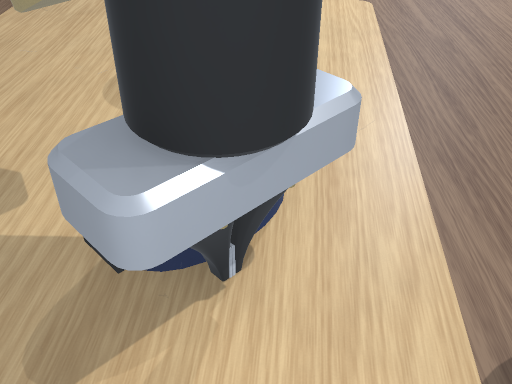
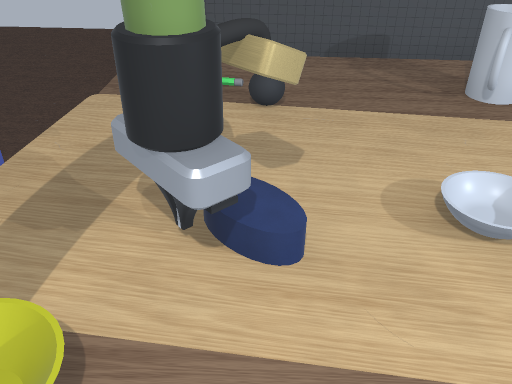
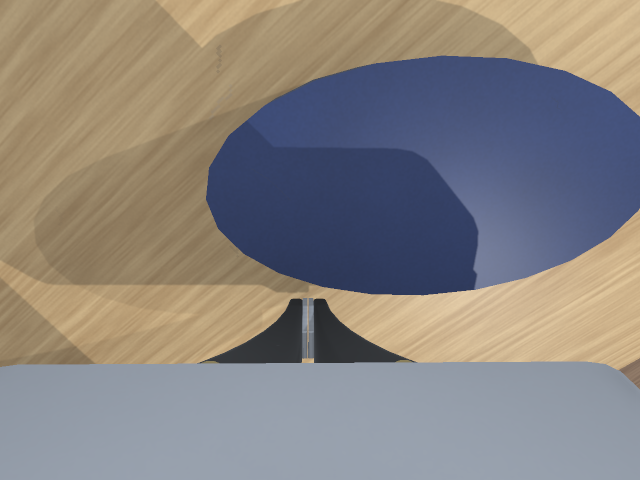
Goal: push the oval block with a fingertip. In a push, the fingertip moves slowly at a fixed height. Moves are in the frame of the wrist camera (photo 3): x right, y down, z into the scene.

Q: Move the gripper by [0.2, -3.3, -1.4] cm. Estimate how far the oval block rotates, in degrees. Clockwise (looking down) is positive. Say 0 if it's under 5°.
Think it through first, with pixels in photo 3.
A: The push goes from [308, 310] to [313, 200].
In photo 3, it goes mostly up.
The center of mass is at [415, 174]. Projected to the push's height, it's at [411, 171].
The push's line passes left of the center of mass.
Pushing up, left of the center of mass, turns it clockwise.
Answer: 20
